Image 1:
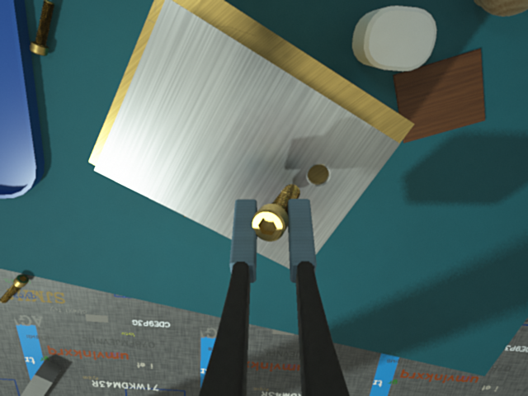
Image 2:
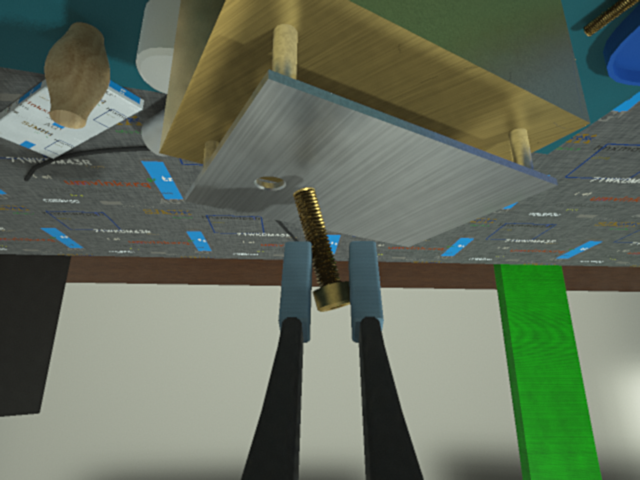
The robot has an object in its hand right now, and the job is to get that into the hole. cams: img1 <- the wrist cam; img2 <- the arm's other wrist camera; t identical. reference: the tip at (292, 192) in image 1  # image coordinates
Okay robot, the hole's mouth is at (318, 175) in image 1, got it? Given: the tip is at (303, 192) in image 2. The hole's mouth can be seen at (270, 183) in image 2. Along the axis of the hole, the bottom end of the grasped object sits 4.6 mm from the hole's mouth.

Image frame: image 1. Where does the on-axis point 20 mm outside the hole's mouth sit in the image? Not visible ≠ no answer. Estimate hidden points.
(326, 198)
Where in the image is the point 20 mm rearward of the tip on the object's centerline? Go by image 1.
(277, 212)
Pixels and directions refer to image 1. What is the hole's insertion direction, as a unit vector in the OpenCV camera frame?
[0.01, -0.40, 0.92]
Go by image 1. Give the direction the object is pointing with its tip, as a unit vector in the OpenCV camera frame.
[0.28, -0.31, 0.91]
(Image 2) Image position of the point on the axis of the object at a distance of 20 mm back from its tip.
(324, 265)
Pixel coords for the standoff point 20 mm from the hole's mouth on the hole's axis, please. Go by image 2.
(267, 254)
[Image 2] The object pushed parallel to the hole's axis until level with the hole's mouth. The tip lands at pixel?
(304, 175)
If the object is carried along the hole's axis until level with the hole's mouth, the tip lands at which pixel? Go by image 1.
(291, 186)
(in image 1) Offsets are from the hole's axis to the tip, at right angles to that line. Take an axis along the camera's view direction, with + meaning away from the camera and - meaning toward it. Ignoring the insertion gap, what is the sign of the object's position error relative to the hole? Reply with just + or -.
+
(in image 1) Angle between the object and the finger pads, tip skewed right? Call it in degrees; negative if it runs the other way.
15
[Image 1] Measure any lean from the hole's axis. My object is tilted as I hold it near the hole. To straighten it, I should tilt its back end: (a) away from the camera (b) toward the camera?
a
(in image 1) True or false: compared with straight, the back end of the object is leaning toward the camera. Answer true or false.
true
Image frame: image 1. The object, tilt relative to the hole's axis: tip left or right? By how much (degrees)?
14° right
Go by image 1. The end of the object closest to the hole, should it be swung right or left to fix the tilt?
It should be swung left.
